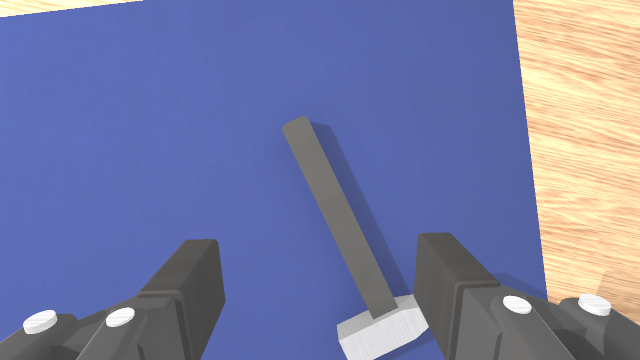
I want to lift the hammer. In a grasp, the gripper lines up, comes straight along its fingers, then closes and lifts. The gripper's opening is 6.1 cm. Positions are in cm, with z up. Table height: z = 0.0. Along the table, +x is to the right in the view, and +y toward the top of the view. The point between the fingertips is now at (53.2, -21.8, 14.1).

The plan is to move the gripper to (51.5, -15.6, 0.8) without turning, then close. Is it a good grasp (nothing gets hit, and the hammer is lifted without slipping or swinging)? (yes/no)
no
